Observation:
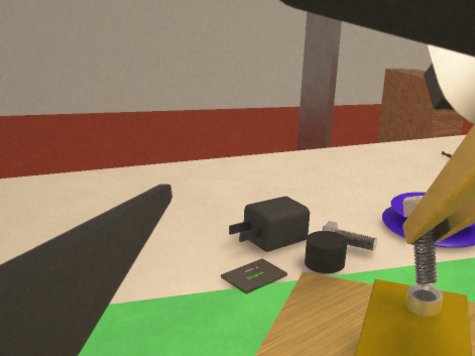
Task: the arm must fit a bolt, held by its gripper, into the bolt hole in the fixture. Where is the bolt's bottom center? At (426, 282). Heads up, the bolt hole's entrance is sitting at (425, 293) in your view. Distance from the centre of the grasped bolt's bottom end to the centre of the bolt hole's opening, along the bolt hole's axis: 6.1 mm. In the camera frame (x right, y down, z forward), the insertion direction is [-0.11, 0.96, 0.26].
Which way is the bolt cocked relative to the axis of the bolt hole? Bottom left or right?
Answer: right

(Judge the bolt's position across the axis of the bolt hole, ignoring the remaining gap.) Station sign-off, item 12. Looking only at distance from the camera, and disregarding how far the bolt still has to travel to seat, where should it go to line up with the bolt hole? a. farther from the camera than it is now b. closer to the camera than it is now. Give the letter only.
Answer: a

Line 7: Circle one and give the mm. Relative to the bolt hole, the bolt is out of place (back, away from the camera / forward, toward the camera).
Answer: Forward, toward the camera, 1.8 mm

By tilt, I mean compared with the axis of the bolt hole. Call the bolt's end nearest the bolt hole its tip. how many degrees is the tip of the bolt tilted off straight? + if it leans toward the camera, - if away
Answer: +12°

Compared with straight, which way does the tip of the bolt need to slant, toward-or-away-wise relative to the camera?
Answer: Away from the camera
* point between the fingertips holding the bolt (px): (420, 234)
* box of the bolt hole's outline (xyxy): [413, 286, 436, 299]
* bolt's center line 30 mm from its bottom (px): (422, 215)
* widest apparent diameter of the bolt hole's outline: 23 px
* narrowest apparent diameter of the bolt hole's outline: 12 px
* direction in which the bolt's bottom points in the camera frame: [0.07, 1.00, 0.02]
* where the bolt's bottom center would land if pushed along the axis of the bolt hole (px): (424, 295)
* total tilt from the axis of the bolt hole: 17 degrees
